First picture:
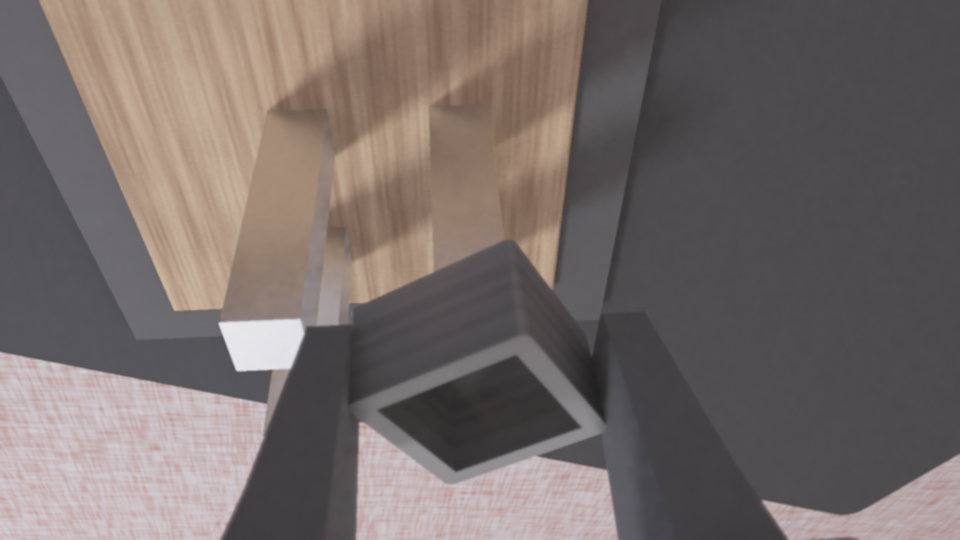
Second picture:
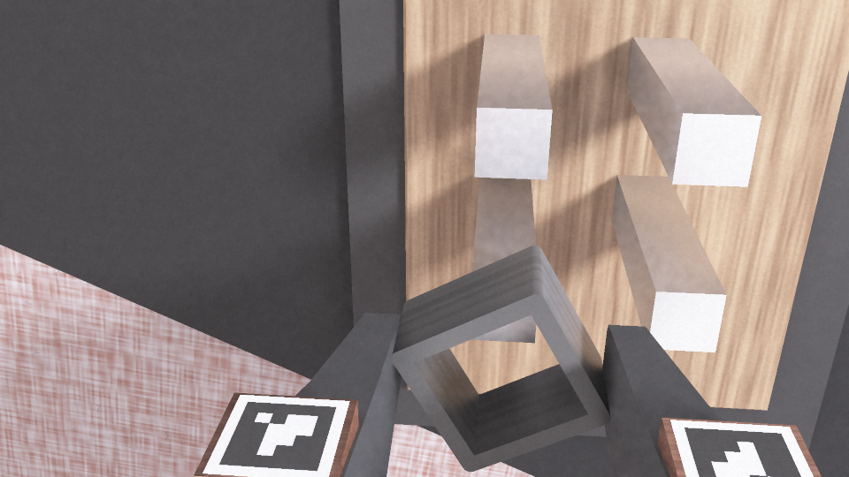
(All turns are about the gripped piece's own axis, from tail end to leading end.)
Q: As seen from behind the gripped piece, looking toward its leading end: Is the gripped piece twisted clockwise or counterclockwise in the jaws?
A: counterclockwise
